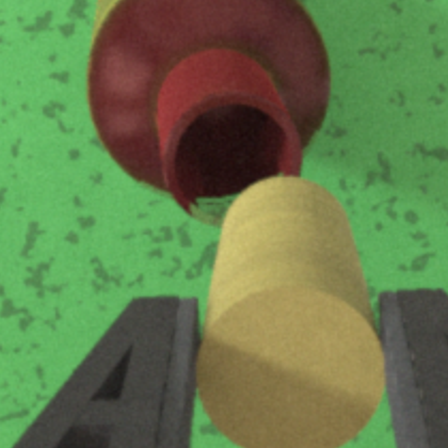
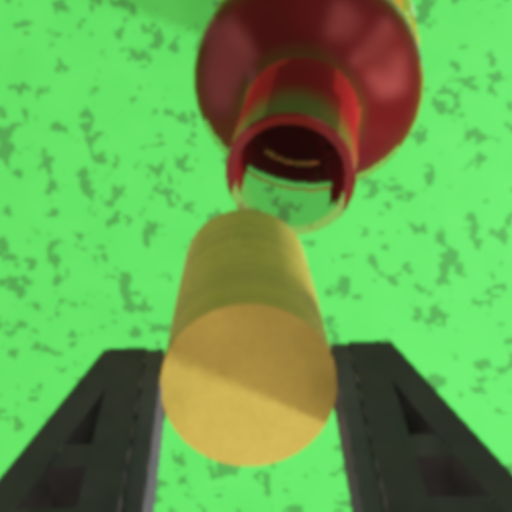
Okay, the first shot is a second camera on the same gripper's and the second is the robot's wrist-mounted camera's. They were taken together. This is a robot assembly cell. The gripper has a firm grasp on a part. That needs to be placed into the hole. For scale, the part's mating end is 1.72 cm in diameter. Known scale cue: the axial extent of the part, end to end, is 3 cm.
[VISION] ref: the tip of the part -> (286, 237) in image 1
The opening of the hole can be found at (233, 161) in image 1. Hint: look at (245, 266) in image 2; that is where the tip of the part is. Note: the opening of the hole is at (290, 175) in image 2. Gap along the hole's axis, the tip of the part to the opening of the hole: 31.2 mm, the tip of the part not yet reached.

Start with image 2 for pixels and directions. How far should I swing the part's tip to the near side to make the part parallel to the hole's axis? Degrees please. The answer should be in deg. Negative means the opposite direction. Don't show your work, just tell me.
+5
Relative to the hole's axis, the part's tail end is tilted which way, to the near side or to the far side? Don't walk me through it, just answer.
near side
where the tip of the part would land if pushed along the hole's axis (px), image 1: (258, 161)
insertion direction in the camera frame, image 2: [0.12, -0.25, 0.96]
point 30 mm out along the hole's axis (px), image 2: (274, 264)
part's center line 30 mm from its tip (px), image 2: (248, 384)
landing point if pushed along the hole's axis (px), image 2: (266, 174)
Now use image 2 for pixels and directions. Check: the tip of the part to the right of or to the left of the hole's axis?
left
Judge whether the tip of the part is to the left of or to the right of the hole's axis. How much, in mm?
left, 4 mm
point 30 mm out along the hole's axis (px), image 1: (255, 234)
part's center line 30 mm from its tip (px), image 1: (290, 372)
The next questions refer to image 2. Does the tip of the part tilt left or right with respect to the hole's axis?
left
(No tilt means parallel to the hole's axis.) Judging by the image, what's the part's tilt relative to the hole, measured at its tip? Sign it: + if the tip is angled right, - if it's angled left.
-6°
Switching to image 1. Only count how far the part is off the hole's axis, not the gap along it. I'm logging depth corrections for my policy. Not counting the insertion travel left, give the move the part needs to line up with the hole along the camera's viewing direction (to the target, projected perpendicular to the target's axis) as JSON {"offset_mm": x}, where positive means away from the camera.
{"offset_mm": -1}
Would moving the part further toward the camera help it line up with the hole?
Yes
